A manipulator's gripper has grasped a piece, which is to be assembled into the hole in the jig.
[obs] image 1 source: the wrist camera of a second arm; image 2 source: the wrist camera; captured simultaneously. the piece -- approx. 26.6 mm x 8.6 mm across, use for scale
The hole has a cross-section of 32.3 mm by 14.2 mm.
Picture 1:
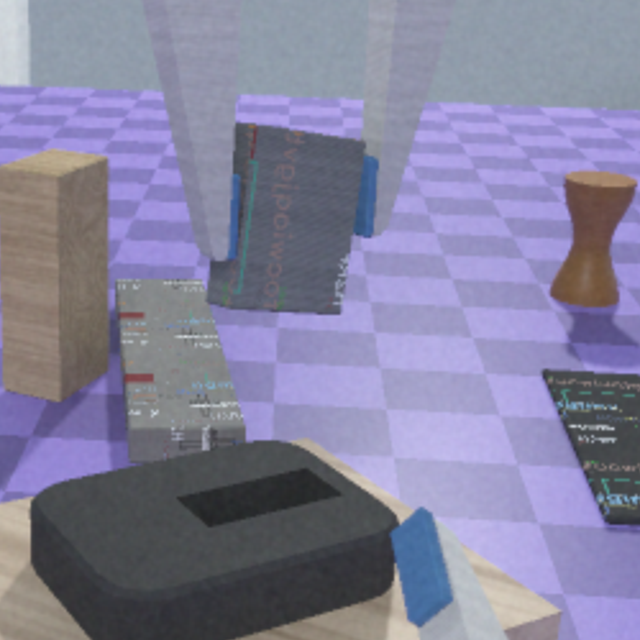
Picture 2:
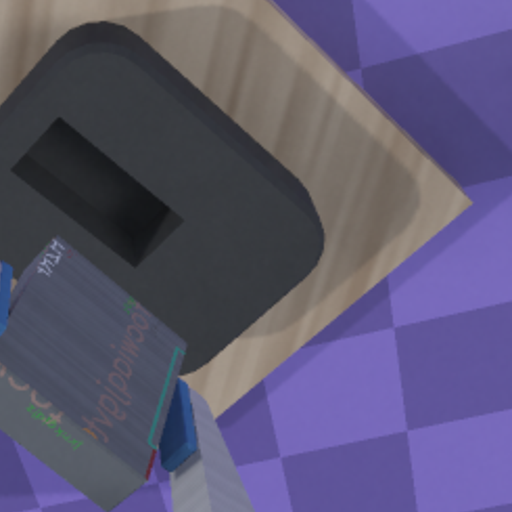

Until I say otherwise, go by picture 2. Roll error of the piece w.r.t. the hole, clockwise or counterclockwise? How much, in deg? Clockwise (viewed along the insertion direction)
Counterclockwise, 3°
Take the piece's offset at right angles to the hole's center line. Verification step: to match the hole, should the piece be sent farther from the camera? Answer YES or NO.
YES
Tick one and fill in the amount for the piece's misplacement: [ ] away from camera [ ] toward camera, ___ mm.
Toward camera, 0.9 mm
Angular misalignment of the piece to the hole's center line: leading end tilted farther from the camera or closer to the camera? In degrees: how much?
Farther, 2°
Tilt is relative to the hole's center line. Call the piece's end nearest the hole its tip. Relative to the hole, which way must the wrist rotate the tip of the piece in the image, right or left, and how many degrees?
Left, 14 degrees
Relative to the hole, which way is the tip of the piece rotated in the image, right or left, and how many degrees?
Right, 14 degrees
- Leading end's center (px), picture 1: (274, 309)
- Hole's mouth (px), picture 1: (260, 496)
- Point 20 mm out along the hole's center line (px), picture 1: (264, 407)
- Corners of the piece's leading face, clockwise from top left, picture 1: (205, 302), (314, 308), (340, 315), (230, 309)
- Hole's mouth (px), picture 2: (98, 195)
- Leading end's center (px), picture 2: (106, 305)
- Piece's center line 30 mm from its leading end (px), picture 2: (57, 418)
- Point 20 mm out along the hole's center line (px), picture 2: (100, 246)
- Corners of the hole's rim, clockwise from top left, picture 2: (58, 116), (185, 220), (135, 268), (9, 170)
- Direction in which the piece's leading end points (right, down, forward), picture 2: [0.24, -0.52, 0.82]
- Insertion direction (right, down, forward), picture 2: [0.00, -0.55, 0.84]
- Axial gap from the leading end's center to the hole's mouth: 41.1 mm
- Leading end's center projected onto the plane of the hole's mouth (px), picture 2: (101, 191)
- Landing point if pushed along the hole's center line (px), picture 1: (264, 498)
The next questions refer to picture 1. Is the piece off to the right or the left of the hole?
It's off to the right.
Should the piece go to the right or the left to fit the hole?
It should go to the left.
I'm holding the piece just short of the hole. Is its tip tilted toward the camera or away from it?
Toward the camera.
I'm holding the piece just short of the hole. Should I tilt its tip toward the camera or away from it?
Away from the camera.
